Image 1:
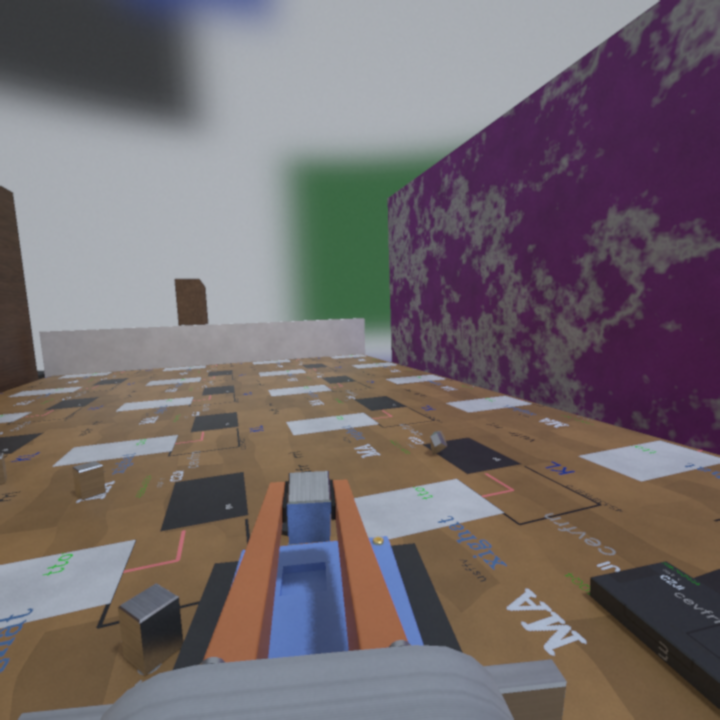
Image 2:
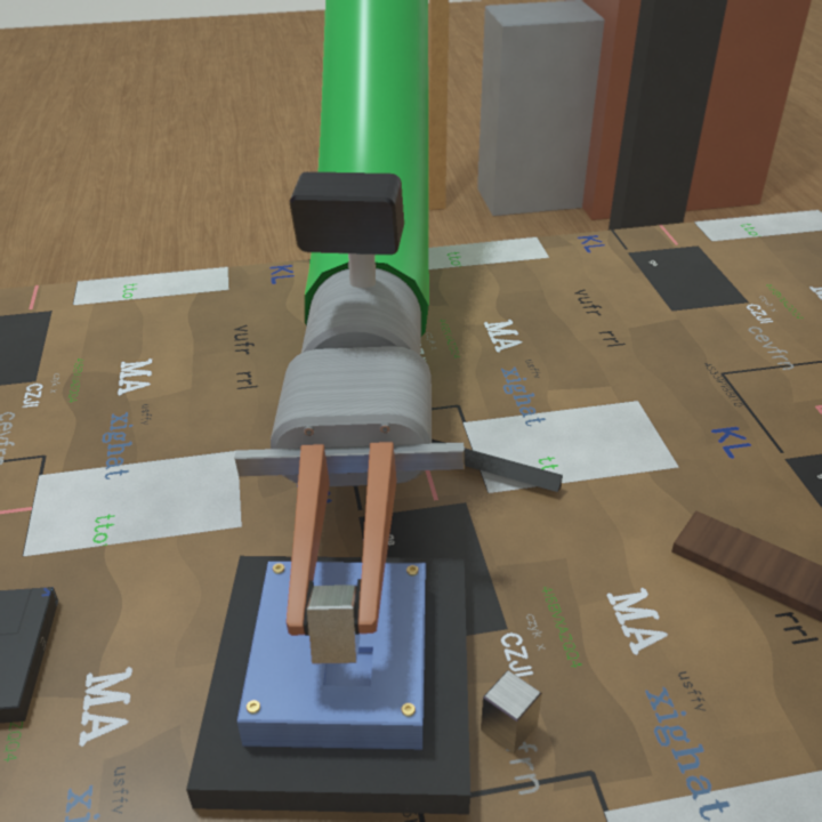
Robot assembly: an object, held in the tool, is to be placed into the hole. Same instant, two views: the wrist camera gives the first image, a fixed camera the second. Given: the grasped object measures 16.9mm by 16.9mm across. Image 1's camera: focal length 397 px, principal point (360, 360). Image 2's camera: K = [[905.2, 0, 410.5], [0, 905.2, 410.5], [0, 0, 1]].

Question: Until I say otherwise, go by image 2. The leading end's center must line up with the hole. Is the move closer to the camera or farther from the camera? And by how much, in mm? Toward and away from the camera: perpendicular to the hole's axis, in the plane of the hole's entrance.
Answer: Farther, 6.5 mm

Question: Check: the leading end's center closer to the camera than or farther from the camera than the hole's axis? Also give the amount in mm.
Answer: Closer, 6.5 mm

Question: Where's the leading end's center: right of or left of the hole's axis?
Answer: Left

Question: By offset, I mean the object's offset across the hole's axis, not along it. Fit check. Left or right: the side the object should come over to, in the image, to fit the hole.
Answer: Right

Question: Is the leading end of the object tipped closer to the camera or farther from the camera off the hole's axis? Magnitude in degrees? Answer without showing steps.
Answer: Closer, 21°

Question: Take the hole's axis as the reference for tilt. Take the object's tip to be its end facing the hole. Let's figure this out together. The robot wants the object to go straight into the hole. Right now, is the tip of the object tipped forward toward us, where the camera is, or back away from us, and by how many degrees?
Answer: Forward toward us, 21 degrees.

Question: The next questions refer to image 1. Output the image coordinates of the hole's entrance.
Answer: (303, 577)

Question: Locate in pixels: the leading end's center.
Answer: (309, 527)

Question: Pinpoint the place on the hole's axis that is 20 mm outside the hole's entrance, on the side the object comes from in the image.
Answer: (301, 533)

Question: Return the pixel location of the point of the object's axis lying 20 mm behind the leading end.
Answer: (309, 493)

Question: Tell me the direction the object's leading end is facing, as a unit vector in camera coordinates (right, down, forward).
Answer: [-0.05, 0.89, 0.46]

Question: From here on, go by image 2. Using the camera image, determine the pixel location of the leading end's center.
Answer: (336, 652)

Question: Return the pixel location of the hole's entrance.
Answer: (348, 665)

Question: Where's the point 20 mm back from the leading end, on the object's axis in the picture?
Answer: (333, 605)

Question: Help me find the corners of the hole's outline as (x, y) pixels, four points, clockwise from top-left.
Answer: (327, 646), (373, 646), (370, 686), (323, 685)

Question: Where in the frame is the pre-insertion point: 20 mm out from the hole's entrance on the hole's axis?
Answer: (346, 634)

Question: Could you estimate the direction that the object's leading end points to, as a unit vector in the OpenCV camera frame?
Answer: [0.04, 0.95, 0.30]

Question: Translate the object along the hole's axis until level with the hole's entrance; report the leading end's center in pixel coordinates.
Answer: (339, 680)

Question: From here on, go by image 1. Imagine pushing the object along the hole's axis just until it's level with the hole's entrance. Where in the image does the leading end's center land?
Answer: (311, 566)
